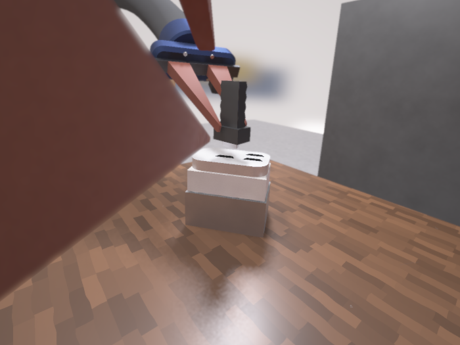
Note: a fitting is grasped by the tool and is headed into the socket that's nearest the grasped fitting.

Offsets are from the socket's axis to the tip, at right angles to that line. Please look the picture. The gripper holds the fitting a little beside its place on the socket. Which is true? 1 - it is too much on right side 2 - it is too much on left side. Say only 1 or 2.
1
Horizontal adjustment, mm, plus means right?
-5 mm
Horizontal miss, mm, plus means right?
5 mm
